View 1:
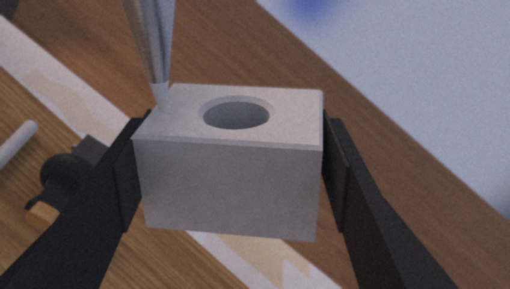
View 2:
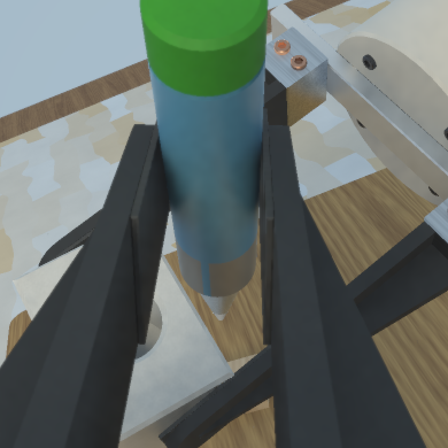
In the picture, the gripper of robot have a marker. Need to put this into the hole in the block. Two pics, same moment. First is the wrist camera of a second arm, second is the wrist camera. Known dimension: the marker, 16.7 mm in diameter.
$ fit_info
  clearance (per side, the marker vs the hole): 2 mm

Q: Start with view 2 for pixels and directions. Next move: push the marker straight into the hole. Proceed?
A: Not yet. Move the marker 24.9 mm left and 8.3 mm farther from the camera. Then push it straight in.
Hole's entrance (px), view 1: [236, 111]
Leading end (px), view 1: [162, 110]
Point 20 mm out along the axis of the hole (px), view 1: [234, 47]
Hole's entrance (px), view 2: [122, 322]
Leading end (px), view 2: [220, 317]
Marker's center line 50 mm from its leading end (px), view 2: [215, 227]
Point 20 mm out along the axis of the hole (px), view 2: [112, 293]
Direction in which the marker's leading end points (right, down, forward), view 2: [-0.01, 0.51, 0.86]
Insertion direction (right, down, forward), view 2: [-0.01, 0.51, 0.86]
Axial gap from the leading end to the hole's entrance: 9.7 mm
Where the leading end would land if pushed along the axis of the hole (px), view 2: [221, 330]
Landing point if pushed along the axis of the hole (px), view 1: [167, 142]

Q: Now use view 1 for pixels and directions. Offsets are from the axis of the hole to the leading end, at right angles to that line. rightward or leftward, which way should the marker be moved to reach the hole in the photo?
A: rightward

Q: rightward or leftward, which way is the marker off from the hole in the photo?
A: leftward
